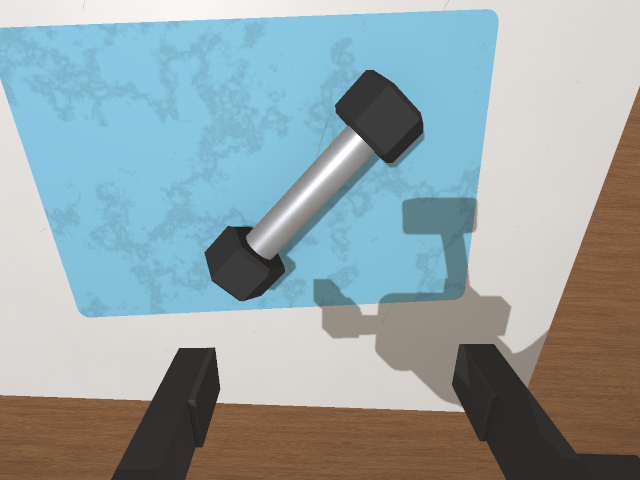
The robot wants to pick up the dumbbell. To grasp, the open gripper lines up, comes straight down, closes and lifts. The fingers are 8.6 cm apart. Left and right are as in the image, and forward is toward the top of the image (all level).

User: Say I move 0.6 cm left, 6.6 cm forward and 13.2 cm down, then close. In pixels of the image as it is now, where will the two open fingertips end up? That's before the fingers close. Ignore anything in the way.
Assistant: (246, 139) and (381, 140)

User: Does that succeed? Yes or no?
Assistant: No

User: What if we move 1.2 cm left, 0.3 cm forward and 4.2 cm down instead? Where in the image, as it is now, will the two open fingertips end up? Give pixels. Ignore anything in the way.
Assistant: (213, 300) and (397, 298)

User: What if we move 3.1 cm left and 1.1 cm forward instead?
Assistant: (124, 345) and (372, 342)

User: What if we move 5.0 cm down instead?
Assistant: (242, 296) and (416, 294)

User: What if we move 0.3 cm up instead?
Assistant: (216, 373) and (457, 369)
